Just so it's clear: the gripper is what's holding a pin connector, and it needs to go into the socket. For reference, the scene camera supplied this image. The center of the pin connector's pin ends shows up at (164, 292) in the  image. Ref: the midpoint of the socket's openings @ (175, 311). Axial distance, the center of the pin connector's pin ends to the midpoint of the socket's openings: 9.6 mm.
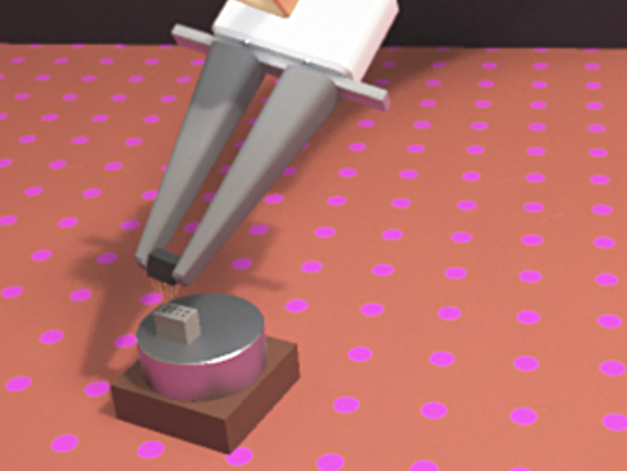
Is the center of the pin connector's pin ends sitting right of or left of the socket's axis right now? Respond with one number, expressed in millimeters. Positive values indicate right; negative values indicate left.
-3.8
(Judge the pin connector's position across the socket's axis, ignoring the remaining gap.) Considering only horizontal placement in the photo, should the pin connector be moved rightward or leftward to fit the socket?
It should be moved rightward.
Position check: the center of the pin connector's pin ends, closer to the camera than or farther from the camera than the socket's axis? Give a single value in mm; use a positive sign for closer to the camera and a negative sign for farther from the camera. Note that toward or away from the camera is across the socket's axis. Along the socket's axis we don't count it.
-2.7
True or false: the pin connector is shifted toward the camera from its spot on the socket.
False
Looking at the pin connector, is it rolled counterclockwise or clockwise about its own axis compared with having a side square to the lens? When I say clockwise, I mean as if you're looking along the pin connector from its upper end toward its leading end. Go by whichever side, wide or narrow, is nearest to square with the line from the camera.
Clockwise
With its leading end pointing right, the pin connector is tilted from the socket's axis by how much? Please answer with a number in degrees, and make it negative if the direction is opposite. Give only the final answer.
-11
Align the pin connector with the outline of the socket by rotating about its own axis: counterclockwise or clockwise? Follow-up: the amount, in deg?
Unclear from this view: somewhere between 7° clockwise and 26° counterclockwise. A closer look or another angle would help.
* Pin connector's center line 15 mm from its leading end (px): (165, 264)
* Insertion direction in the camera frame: [0.05, 0.86, 0.51]
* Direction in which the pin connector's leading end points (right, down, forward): [-0.14, 0.86, 0.50]
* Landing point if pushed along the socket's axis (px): (166, 309)
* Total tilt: 11°
